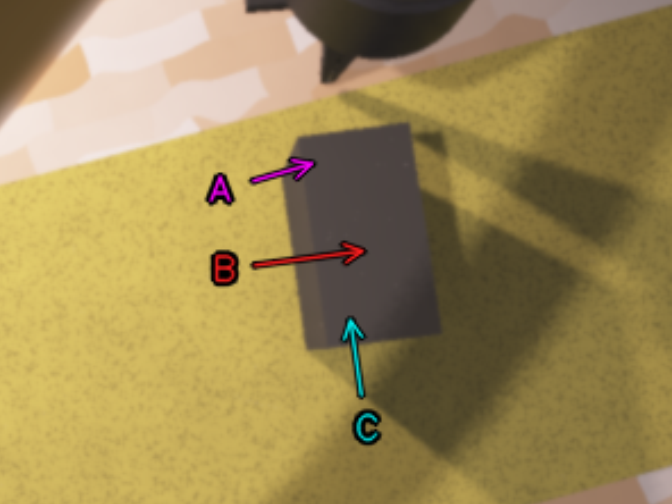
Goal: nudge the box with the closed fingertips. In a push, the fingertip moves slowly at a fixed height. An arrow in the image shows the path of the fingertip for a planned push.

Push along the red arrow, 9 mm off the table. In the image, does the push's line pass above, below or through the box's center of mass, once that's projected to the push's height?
Through it

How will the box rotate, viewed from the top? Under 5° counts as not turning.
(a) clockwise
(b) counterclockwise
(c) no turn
c
